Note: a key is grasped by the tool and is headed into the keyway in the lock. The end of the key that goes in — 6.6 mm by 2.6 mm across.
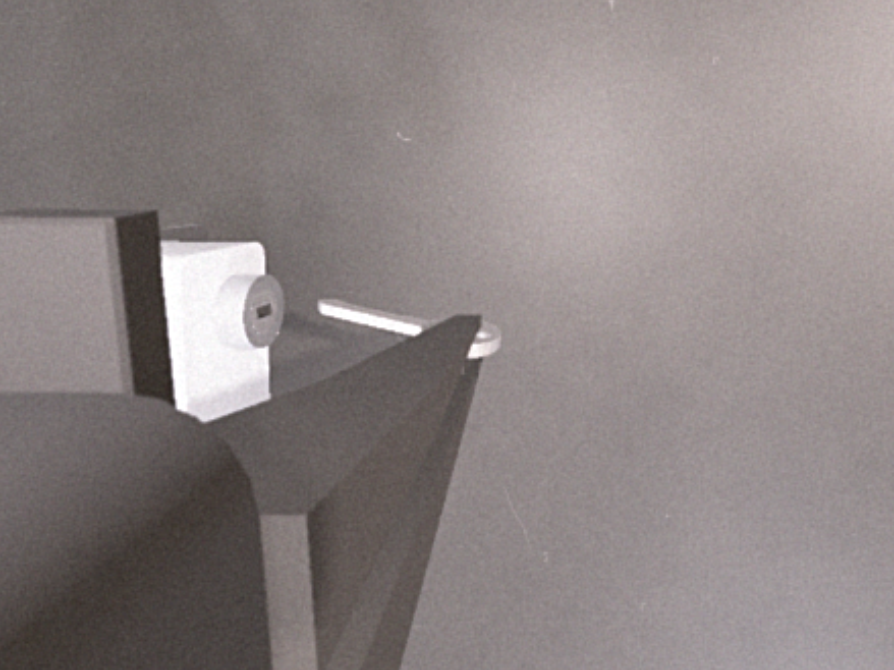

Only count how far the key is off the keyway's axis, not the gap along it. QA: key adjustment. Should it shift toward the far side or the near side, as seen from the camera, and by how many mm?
Near side, 4.0 mm

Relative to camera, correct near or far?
Near

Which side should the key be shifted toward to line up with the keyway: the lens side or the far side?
the lens side

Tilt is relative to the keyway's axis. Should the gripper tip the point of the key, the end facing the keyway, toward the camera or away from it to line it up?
Toward the camera

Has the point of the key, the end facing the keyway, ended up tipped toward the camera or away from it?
Away from it

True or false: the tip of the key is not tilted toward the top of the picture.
False

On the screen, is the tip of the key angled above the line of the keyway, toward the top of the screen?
Yes

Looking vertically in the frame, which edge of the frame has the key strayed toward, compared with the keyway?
The top edge

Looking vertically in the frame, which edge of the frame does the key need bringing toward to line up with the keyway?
The bottom edge
